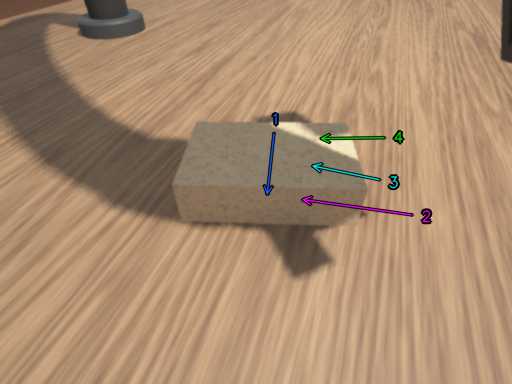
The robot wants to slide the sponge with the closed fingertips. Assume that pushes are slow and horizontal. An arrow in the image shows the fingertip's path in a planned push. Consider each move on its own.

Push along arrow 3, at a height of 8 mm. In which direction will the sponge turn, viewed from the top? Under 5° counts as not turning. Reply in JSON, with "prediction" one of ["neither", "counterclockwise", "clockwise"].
{"prediction": "counterclockwise"}

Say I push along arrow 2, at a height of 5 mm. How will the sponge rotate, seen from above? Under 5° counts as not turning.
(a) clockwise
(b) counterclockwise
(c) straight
a
